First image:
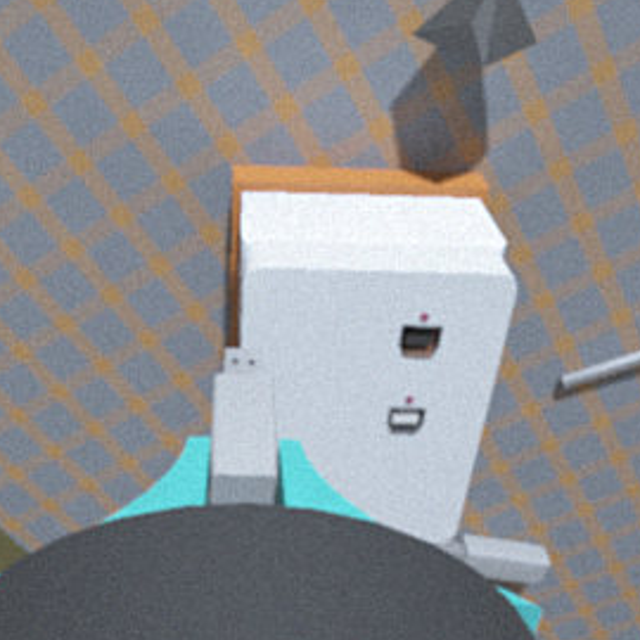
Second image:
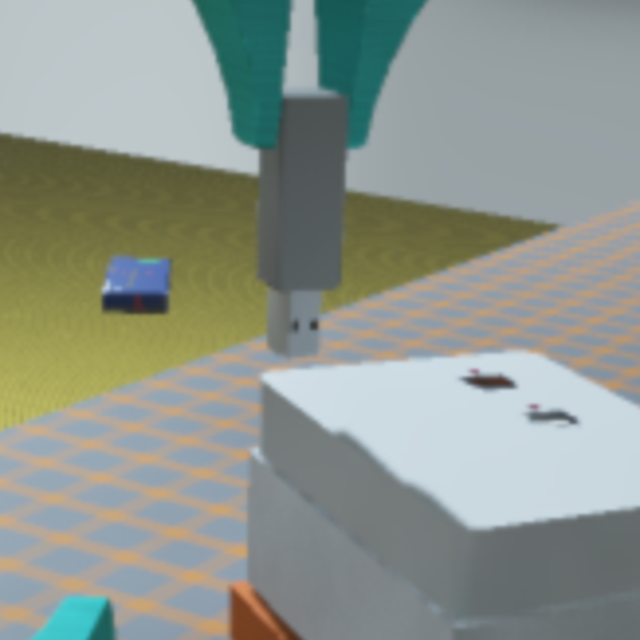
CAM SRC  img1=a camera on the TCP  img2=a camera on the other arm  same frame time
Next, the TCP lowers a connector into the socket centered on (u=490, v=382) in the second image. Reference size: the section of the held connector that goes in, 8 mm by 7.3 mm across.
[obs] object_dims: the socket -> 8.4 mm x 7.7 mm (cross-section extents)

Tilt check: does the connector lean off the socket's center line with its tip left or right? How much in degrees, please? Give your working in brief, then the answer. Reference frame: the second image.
Tip at (295,352)
30 mm back along its center line: (302,177)
If it were straight, that would be at (300,177)
The difference has a component of 1.8 px right
At about 6.01 px/mm, that's 1.8 / 6.01 = 0.3 mm
Its rear end leans asin(0.3 / 30) = 1° that way, so its tip points left
So: Left, 1°
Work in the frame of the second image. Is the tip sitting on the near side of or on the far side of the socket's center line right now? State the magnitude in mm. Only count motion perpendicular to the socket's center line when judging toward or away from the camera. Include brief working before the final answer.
The second image: tip at (295,352), socket at (490,382)
The first image: tip at (242,362), socket at (419,342)
Let g be the gap along the axis, d the offset away from the second image's camera, and s the offset to the right in the second image
s ≈ -35.6 mm
In the second image it looks 2.7 mm out along the axis: 0.96 g + 0.28 d + 0.02 s = 2.7
In the first image it looks -37.2 mm across the axis (right is positive): 0.78 d + 0.63 s = -37.2
Solving: g = 9.1 mm, d = -18.9 mm
So: Near side, 18.9 mm
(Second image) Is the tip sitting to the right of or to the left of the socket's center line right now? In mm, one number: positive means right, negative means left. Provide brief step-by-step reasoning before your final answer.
Tip at (295,352), socket at (490,382)
Gap along the axis ≈ 9.1 mm
Pushed straight in, it lands at (294,402)
Its miss has a component of 195.1 px left
Scale that way ≈ 5.48 px/mm
Offset = 195.1 / 5.48 = 35.6 mm
So: -35.6
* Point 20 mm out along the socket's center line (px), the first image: (436,391)
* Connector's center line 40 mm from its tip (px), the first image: (243,481)
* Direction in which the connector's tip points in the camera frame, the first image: [-0.01, -0.59, 0.80]
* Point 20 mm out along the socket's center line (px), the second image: (498,277)
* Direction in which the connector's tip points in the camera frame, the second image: [-0.08, 0.92, 0.39]
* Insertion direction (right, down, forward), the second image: [-0.07, 0.91, 0.40]
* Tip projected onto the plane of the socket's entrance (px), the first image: (243,341)
